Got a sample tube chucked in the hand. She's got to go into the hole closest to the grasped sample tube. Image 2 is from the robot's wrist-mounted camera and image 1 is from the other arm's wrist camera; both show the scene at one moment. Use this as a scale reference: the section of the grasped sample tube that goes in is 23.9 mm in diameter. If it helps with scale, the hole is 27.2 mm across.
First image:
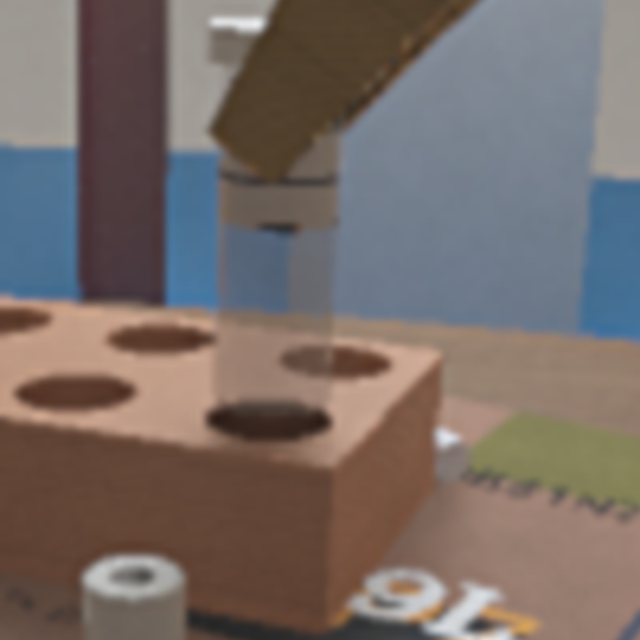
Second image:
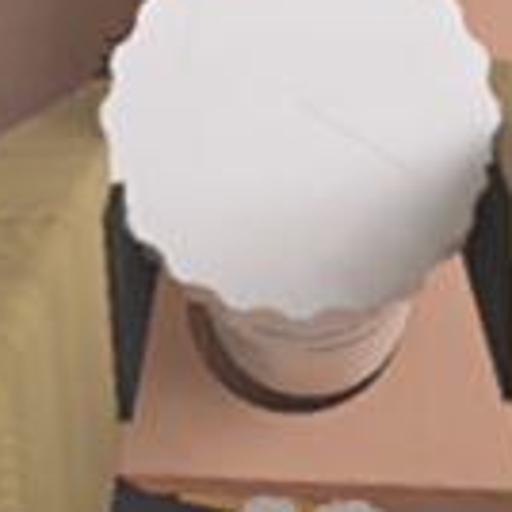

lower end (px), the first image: (271, 400)
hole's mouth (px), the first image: (268, 419)
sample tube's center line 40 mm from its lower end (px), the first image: (278, 211)
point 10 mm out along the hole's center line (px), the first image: (269, 373)
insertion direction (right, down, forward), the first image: [-0.02, 0.89, 0.46]
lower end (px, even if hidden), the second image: (309, 294)
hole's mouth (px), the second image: (295, 299)
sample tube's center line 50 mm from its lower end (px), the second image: (304, 199)
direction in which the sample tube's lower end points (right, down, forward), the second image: [0.02, 0.42, 0.91]
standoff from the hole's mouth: 4 mm
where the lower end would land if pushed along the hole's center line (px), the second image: (309, 299)
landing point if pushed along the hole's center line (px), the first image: (271, 417)
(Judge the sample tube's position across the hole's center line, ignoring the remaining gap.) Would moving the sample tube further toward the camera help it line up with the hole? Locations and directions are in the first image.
Yes
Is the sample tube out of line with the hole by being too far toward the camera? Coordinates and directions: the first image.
No
